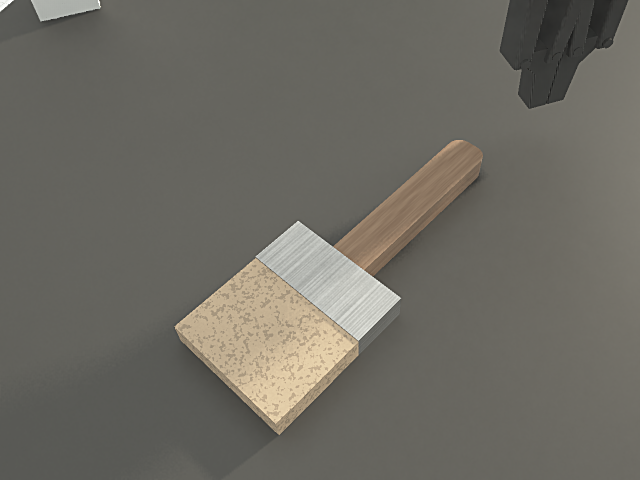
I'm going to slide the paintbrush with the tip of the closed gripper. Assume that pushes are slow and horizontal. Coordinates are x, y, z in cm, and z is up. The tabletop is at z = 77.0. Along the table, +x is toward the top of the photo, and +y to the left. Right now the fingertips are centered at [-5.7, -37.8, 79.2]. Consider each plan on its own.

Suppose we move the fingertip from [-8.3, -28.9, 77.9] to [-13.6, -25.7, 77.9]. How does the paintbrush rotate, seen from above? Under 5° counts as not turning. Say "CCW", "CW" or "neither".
CCW

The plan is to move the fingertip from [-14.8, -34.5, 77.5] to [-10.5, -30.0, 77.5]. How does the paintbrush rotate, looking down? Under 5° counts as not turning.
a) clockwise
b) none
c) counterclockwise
c

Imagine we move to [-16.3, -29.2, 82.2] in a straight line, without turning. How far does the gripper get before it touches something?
All the way

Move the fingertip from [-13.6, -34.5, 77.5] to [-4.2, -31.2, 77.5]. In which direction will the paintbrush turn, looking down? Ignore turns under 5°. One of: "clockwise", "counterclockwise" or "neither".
counterclockwise

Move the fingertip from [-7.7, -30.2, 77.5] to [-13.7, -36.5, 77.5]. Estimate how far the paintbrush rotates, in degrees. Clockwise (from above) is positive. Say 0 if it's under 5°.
39

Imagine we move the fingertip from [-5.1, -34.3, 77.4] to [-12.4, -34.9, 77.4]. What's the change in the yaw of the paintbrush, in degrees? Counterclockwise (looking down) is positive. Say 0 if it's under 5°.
-27
